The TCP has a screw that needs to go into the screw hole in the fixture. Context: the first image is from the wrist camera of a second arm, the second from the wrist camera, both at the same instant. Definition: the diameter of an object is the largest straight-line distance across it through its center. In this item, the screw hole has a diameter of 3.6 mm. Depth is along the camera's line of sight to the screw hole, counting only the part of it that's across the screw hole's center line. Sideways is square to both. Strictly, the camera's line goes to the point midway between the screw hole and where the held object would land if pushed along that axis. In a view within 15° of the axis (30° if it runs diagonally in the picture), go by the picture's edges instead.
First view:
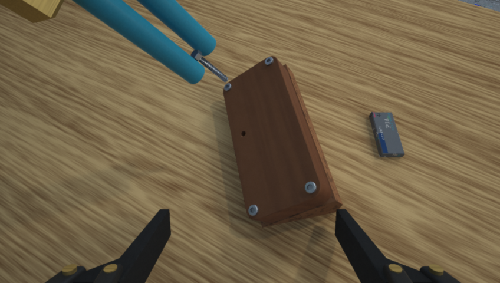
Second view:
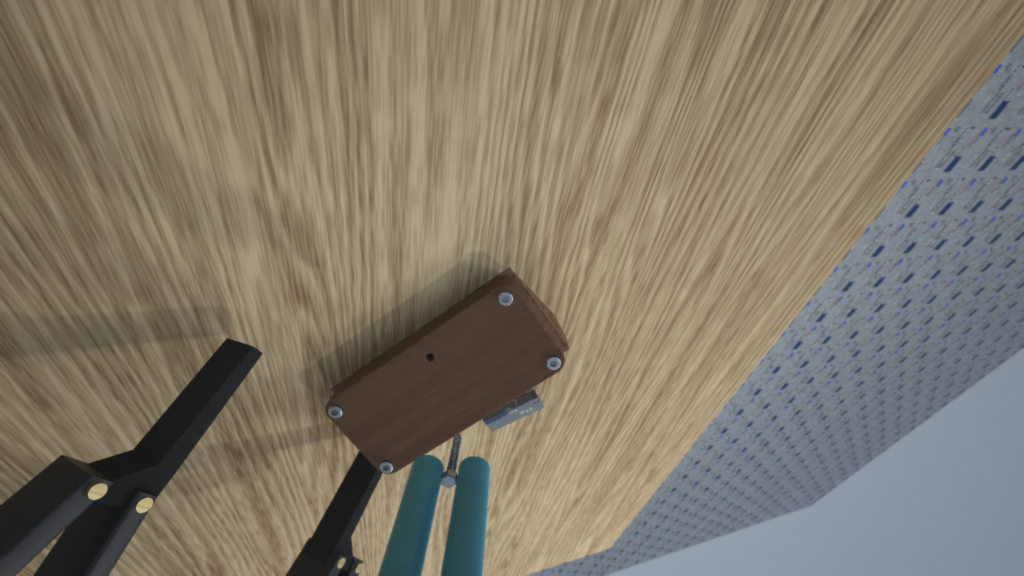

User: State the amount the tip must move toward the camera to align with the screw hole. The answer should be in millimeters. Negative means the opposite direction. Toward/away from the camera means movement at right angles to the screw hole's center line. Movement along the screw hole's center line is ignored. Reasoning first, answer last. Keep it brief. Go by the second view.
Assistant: The second view: tip at (458, 437), screw hole at (430, 357)
The first view: tip at (226, 79), screw hole at (243, 133)
Let g be the gap along the axis, d the offset away from the second view's camera, and s the offset to the right in the second view
s ≈ 18.6 mm
In the second view it looks 22.7 mm out along the axis: 0.46 g + 0.88 d - 0.09 s = 22.7
In the first view it looks 22.4 mm out along the axis: 0.66 g - 0.75 d + 0.02 s = 22.4
Solving: g = 40.7 mm, d = 6.4 mm
=> 6.4

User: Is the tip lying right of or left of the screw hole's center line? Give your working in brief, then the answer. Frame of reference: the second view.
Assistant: Tip at (458, 437), screw hole at (430, 357)
Gap along the axis ≈ 40.3 mm
Pushed straight in, it lands at (468, 381)
Its miss has a component of 43.6 px right
Scale that way ≈ 2.34 px/mm
Offset = 43.6 / 2.34 = 18.6 mm
=> Right
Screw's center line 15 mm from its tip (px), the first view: (206, 64)
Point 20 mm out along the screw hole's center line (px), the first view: (224, 121)
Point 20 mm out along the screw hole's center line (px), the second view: (421, 380)
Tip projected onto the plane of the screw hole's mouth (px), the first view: (265, 112)

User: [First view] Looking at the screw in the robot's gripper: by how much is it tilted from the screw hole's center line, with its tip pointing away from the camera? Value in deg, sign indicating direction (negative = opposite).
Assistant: 0
